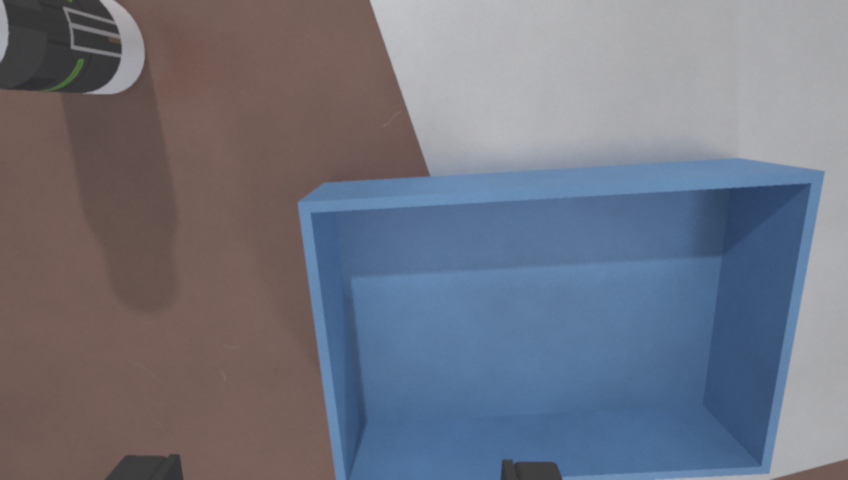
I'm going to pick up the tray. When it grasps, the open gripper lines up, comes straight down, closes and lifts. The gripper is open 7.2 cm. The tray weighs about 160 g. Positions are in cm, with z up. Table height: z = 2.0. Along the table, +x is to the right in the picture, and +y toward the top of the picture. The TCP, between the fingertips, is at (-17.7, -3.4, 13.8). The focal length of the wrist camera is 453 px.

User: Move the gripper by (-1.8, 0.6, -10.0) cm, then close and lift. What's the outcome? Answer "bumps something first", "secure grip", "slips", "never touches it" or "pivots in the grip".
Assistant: secure grip

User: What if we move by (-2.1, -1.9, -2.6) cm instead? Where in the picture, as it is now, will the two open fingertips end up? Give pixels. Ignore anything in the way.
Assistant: (166, 460) and (410, 464)

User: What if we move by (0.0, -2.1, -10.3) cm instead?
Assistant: (304, 339) and (460, 342)
